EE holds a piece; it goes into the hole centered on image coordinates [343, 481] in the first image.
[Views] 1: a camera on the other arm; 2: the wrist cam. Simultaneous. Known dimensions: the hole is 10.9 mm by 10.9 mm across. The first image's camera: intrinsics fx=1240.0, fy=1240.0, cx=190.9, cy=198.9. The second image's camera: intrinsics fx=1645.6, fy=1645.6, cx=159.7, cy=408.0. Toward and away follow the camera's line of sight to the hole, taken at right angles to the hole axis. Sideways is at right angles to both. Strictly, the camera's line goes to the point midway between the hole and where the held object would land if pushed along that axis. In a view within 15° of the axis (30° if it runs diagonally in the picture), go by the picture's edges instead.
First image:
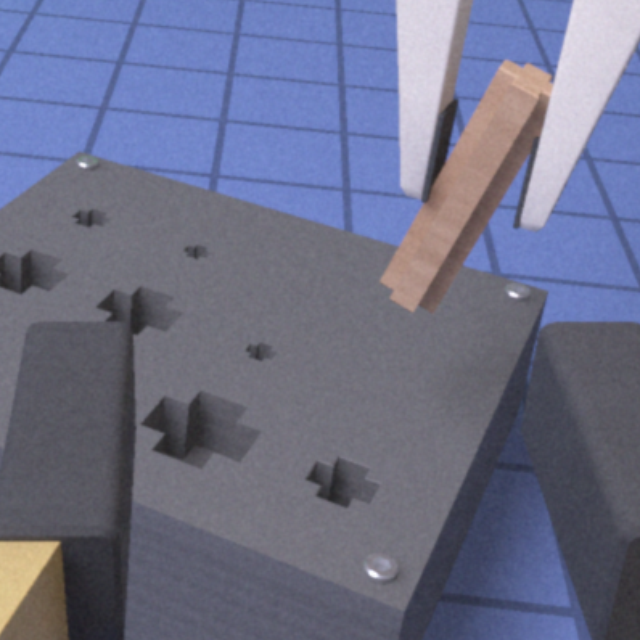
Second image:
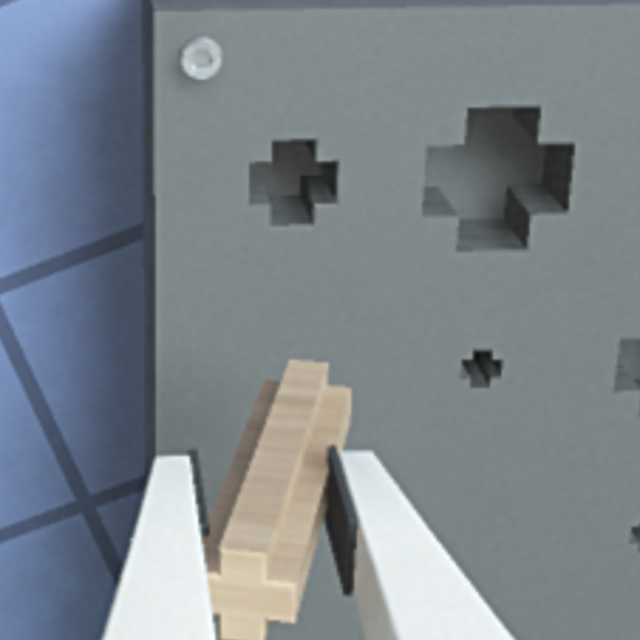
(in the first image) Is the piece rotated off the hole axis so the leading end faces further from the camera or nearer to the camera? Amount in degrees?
2 degrees further

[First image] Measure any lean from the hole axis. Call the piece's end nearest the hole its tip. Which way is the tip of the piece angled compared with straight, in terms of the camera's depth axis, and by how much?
Away from the camera, 2°

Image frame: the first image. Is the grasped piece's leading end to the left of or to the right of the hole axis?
Right

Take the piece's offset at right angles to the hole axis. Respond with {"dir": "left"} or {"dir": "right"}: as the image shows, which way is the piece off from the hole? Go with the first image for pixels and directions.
{"dir": "right"}

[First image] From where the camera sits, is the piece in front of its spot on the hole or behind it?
behind

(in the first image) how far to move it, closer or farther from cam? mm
closer, 16 mm

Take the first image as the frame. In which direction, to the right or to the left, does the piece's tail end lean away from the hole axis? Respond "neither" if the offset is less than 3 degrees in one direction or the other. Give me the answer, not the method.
Right

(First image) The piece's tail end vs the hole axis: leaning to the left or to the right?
Right
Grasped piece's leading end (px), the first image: (409, 293)
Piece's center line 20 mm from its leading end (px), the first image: (465, 196)
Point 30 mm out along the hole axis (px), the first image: (369, 328)
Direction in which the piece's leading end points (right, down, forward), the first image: [-0.33, 0.77, 0.54]
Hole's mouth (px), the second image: (293, 184)
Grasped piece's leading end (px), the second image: (307, 399)
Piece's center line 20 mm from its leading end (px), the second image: (279, 484)
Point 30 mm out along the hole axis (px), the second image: (329, 267)
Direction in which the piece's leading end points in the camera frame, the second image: [0.22, -0.44, 0.87]
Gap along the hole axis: 0.028 m
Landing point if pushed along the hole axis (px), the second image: (277, 309)
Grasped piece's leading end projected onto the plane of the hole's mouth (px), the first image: (384, 427)

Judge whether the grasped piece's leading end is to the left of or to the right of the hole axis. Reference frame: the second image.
Left

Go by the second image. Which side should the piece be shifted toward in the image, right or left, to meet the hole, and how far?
Right, 7 mm
